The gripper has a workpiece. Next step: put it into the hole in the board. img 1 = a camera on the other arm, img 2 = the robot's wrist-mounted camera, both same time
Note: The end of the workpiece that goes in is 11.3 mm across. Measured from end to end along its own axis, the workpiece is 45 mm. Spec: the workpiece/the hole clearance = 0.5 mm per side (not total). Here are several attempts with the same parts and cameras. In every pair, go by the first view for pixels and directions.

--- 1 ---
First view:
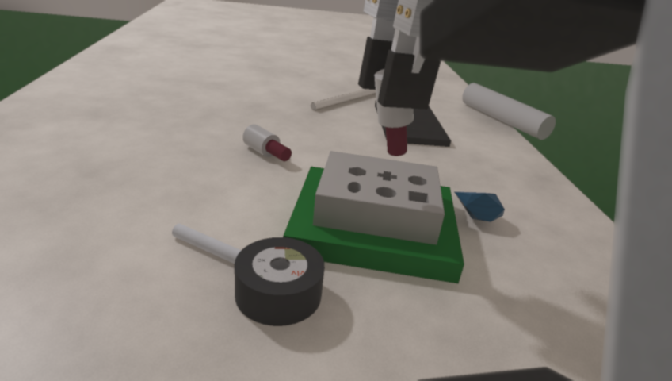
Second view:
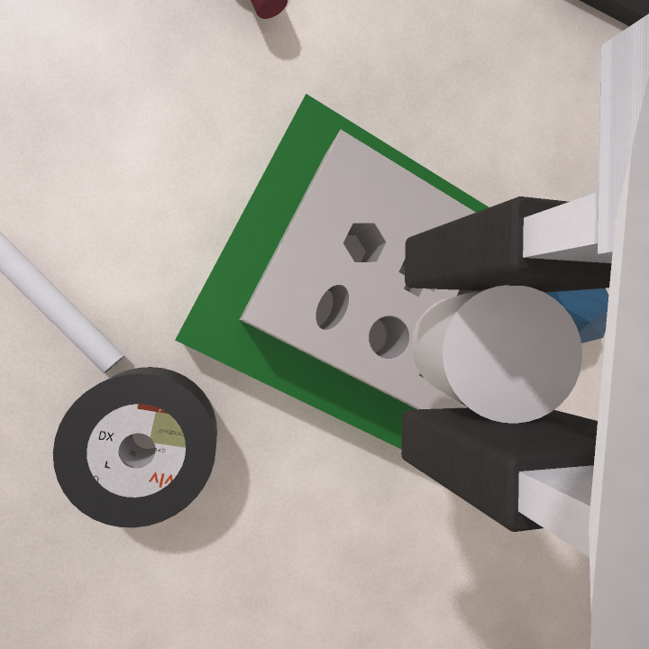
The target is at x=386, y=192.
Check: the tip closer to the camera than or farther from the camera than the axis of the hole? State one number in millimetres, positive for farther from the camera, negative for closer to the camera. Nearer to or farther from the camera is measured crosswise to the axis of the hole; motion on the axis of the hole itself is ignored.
1.3
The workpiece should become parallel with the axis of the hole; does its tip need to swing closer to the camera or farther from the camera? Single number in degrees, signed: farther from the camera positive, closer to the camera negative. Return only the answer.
-6
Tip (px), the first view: x=397, y=151

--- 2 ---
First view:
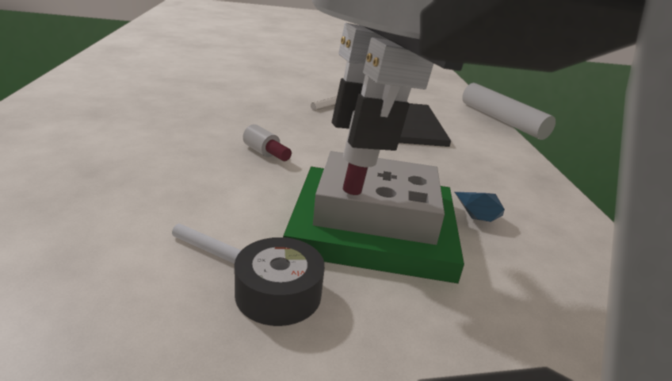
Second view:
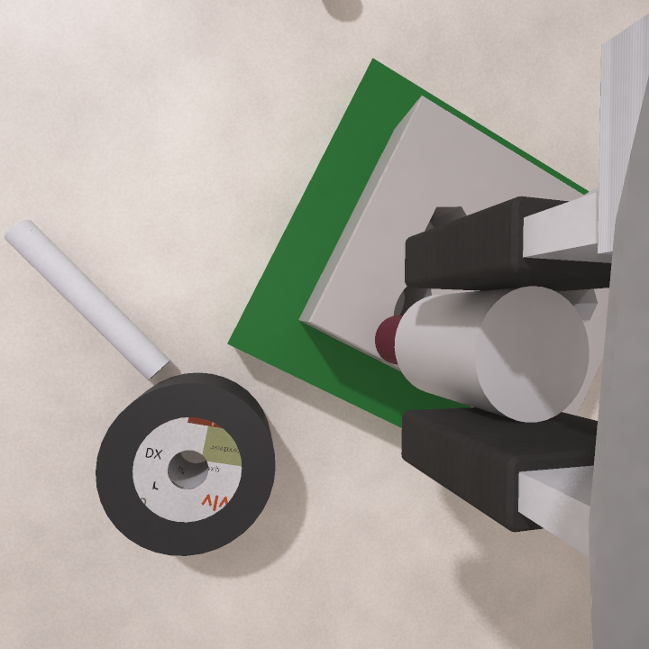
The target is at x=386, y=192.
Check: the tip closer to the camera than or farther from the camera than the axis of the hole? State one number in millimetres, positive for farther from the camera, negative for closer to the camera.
-9.5
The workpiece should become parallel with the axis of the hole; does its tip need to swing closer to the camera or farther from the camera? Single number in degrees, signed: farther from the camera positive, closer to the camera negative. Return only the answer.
4
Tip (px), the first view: x=351, y=190

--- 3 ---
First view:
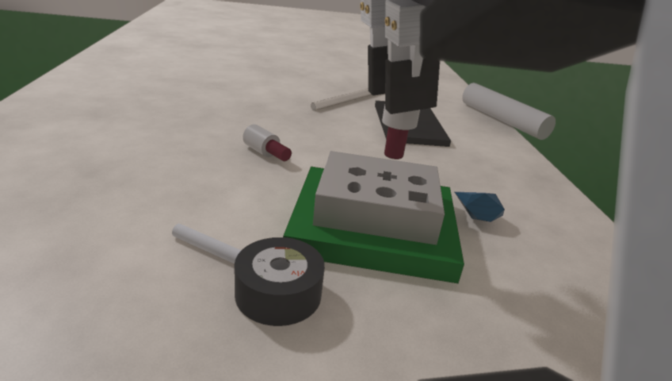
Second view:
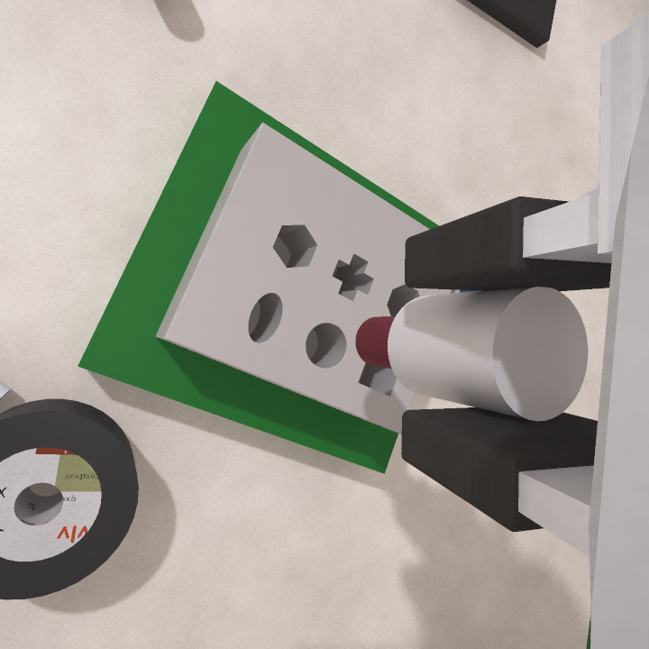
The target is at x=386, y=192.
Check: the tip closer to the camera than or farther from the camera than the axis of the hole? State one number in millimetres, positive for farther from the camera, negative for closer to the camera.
2.6
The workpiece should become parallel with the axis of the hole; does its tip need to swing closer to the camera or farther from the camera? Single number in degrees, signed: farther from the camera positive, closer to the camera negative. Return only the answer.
0
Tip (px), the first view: x=393, y=155
